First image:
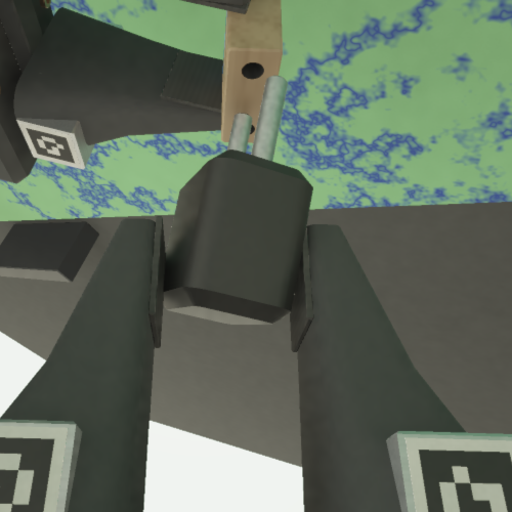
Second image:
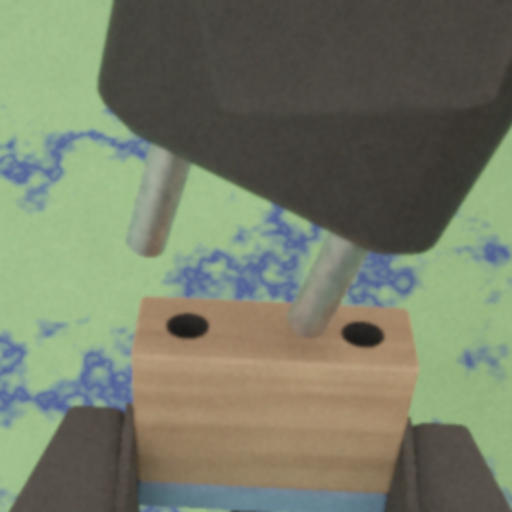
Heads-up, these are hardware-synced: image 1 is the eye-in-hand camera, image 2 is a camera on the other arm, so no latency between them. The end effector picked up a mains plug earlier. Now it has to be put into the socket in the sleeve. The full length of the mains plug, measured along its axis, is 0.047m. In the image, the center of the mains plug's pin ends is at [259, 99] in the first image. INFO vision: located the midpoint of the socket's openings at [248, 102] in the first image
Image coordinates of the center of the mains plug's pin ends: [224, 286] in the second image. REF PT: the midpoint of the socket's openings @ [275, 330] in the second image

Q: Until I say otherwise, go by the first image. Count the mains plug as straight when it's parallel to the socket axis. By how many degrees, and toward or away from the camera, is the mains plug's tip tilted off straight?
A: 13.7 degrees, toward the camera.
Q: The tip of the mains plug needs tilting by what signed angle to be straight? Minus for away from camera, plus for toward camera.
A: -13.7°
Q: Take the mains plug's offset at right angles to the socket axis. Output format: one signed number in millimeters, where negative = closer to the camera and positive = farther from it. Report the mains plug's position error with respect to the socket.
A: -5.5
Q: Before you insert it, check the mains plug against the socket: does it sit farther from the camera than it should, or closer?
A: Closer
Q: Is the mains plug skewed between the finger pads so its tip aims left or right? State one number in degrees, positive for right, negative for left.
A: 9.9
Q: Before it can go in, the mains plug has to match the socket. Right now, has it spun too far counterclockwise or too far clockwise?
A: clockwise
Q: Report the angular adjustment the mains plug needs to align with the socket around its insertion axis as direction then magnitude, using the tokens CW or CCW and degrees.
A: CCW 17.3
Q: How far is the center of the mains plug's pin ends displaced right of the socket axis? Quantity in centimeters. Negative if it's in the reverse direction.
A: 0.23
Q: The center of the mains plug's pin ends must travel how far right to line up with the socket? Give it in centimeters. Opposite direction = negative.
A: -0.23
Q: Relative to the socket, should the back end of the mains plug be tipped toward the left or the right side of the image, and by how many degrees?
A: Toward the right side, 11.1 degrees
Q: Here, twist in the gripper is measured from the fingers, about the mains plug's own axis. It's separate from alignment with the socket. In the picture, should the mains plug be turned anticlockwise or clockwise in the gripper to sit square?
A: anticlockwise
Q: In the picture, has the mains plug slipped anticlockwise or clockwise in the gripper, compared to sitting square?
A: clockwise
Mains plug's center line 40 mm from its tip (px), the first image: [222, 280]
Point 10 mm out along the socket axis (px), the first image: [248, 138]
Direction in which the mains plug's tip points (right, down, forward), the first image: [0.20, -0.97, 0.15]
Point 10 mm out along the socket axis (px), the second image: [282, 249]
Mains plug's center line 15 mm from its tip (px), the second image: [270, 173]
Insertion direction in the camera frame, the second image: [-0.03, 0.70, 0.71]
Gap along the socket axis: 0.42 cm
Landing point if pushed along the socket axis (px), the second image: [223, 318]
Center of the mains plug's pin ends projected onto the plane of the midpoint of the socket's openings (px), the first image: [259, 84]
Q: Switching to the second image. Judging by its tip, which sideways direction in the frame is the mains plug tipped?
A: Left
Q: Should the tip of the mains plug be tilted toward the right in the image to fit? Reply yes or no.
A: yes
